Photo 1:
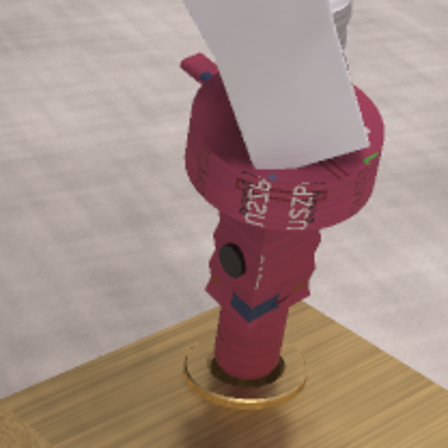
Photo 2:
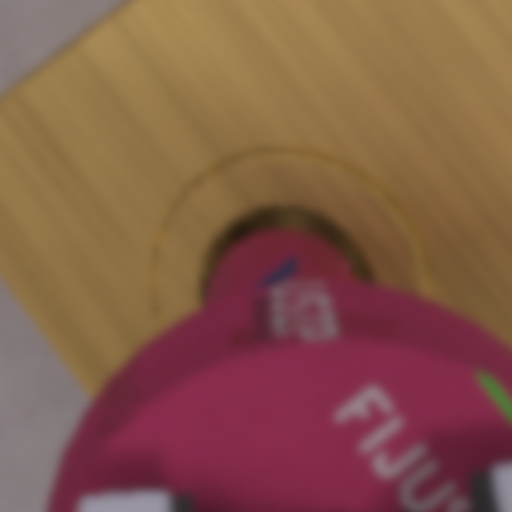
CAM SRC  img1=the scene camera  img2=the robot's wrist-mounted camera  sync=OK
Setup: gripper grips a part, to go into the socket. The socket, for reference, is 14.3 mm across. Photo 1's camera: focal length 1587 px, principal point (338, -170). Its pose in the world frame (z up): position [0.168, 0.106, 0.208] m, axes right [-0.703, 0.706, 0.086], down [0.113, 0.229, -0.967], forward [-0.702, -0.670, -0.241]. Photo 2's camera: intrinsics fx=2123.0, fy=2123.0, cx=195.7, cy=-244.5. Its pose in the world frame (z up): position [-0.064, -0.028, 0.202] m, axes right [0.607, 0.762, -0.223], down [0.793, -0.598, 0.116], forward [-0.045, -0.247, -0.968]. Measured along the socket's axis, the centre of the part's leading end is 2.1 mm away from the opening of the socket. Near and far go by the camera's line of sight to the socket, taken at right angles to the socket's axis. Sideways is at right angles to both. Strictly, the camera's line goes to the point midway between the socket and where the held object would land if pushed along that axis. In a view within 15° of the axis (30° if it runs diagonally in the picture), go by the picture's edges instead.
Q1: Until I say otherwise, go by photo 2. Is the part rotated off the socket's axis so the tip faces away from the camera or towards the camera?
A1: away
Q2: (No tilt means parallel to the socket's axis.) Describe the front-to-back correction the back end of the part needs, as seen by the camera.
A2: Leaning away from the camera
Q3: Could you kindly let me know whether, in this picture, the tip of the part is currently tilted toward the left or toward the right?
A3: The tip is tilted toward the left.
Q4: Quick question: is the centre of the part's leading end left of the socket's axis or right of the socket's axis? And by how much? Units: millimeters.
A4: right, 0.1 mm
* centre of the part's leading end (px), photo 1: (246, 355)
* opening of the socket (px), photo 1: (246, 364)
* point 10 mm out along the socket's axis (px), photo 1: (249, 320)
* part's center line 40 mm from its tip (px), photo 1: (273, 202)
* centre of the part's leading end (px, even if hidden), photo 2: (282, 301)
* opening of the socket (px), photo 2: (286, 292)
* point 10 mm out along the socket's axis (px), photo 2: (264, 335)
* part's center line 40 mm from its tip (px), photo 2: (314, 496)
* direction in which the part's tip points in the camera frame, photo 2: [-0.01, -0.07, 1.00]
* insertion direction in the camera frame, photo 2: [0.22, -0.12, 0.97]
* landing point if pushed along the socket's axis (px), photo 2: (287, 293)
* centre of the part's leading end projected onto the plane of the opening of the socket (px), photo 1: (245, 364)
